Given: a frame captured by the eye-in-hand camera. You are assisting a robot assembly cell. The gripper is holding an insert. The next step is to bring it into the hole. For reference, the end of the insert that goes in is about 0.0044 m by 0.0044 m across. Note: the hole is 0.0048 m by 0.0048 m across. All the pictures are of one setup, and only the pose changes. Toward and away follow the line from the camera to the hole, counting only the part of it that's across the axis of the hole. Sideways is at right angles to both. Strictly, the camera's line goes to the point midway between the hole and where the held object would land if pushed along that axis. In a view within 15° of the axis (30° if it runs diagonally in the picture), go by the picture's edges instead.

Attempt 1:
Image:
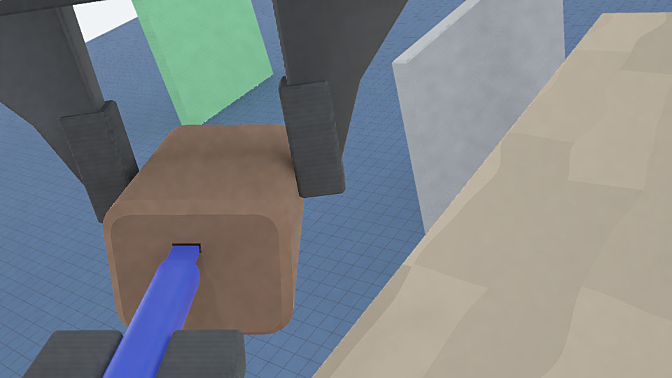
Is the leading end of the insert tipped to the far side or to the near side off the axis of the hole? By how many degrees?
0°
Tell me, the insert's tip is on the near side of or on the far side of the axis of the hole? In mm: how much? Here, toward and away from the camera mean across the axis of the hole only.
0.0 mm
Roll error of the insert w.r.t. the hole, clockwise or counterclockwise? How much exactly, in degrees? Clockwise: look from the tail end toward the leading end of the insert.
0°
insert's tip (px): [187, 256]
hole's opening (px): [187, 256]
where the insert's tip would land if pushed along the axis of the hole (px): [187, 256]

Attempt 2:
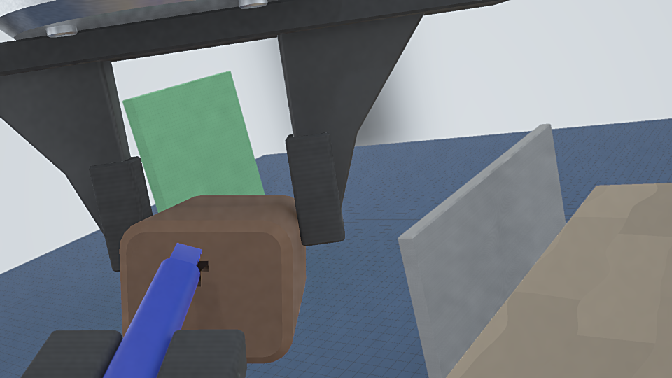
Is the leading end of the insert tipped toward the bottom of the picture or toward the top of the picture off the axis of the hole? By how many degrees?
up, 17°
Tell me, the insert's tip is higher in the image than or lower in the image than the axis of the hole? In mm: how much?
higher, 4.8 mm
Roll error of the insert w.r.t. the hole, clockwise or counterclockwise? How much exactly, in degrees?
clockwise, 18°
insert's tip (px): [187, 256]
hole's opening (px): [195, 274]
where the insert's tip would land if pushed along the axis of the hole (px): [196, 248]

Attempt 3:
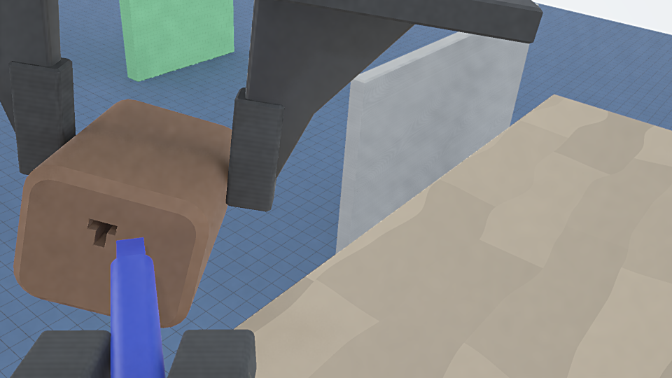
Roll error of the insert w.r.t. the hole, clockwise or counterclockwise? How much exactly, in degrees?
counterclockwise, 16°
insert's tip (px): [131, 249]
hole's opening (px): [100, 234]
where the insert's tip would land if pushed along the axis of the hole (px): [137, 239]

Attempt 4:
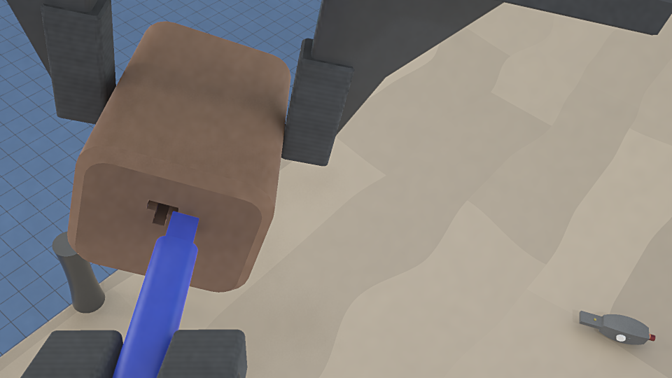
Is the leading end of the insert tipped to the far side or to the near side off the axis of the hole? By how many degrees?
0°
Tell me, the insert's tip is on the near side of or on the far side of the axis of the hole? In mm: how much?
far side, 0.4 mm
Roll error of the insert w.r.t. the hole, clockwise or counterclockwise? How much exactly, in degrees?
clockwise, 1°
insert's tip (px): [183, 223]
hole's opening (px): [161, 214]
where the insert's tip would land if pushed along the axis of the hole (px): [183, 222]

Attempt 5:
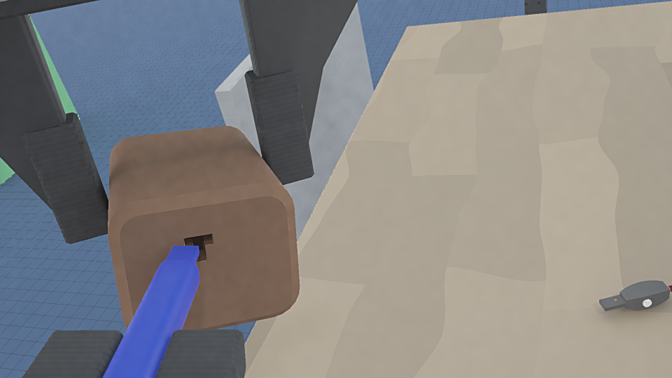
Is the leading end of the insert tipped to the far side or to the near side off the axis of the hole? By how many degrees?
0°
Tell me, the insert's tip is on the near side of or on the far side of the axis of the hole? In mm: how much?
far side, 0.4 mm
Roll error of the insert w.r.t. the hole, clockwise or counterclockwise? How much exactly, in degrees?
clockwise, 2°
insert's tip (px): [187, 256]
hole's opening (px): [199, 248]
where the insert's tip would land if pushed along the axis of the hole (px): [186, 254]

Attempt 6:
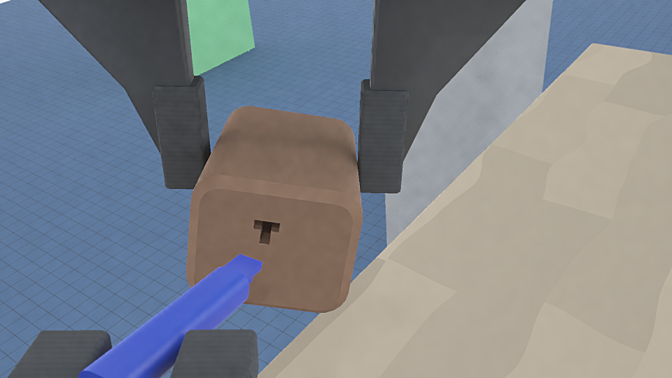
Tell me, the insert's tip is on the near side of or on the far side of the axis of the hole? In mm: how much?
far side, 0.7 mm
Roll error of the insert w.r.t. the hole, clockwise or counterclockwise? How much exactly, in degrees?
0°
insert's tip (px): [250, 268]
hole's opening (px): [265, 233]
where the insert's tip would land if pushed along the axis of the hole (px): [257, 234]

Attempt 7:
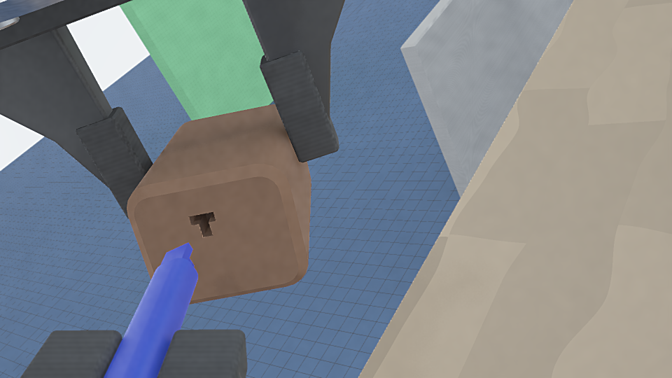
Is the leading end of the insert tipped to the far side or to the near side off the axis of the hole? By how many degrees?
0°
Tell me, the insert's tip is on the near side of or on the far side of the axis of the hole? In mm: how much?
near side, 0.4 mm
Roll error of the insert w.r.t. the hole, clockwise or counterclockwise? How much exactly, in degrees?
counterclockwise, 15°
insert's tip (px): [184, 257]
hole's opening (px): [204, 225]
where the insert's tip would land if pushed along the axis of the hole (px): [199, 221]

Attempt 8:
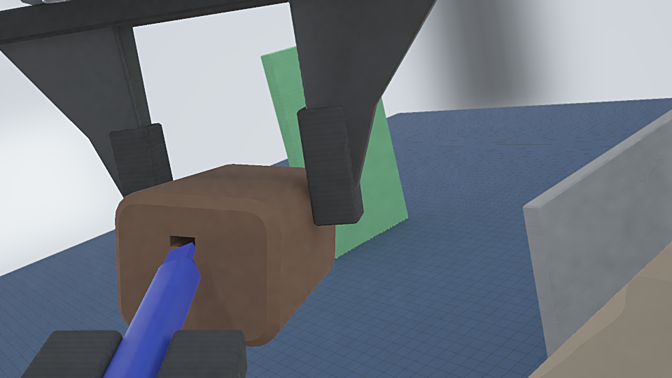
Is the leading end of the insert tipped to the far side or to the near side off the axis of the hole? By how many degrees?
far side, 5°
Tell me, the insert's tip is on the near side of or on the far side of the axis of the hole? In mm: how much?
near side, 2.5 mm
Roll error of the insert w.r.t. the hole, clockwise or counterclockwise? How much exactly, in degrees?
counterclockwise, 22°
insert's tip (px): [187, 256]
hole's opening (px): [182, 249]
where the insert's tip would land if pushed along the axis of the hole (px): [197, 250]
